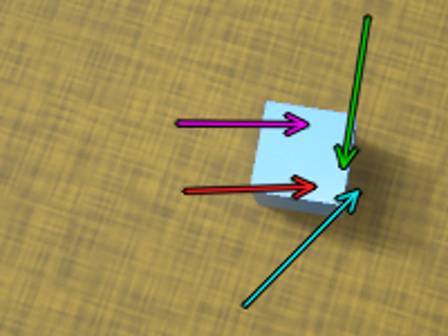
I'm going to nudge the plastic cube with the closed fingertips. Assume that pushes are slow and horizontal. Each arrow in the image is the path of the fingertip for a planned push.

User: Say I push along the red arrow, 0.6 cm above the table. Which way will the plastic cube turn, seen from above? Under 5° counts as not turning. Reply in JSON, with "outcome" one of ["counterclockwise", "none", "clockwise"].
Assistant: {"outcome": "counterclockwise"}

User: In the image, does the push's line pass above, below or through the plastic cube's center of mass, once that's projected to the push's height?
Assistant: Below it

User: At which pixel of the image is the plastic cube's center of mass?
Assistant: [305, 161]

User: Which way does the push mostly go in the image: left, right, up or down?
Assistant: right

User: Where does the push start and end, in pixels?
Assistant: From [185, 191] to [312, 186]
